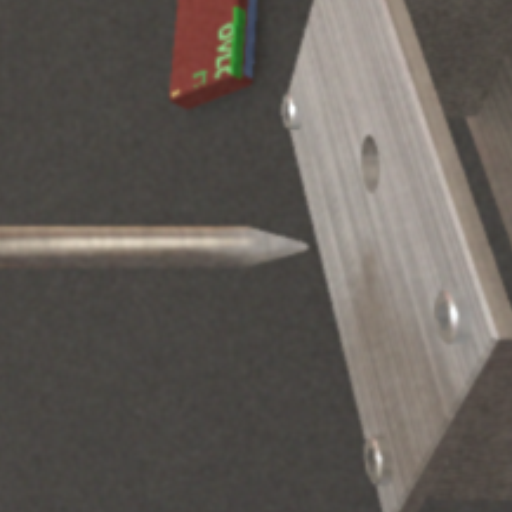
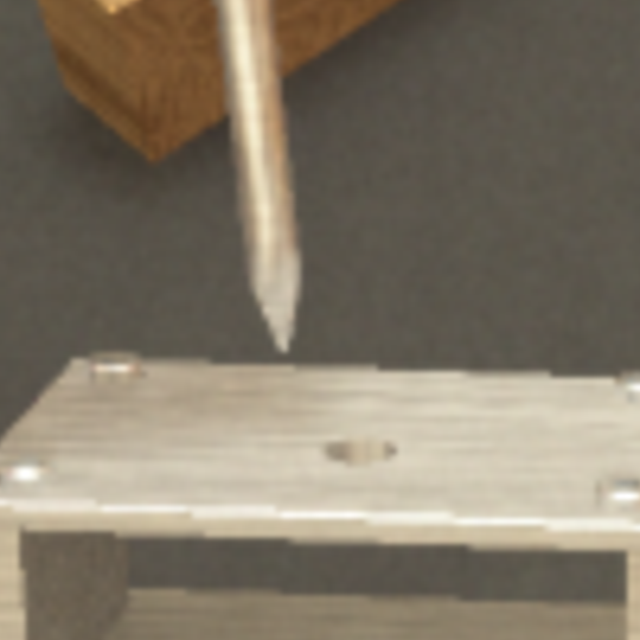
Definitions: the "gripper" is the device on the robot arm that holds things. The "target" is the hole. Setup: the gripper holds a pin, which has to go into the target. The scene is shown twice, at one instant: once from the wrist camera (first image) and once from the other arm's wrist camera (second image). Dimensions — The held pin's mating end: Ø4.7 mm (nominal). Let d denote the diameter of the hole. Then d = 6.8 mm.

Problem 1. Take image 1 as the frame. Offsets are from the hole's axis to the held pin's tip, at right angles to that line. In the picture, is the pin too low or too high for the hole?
It's too low in the picture.

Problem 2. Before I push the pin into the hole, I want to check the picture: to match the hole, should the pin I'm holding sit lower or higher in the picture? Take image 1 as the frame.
higher

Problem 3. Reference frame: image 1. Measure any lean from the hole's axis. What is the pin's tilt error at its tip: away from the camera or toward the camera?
The tip is off by 6° away from the camera.

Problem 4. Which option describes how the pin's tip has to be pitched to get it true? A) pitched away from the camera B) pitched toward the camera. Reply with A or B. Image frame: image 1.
B

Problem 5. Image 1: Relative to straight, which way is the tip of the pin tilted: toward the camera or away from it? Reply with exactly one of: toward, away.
away
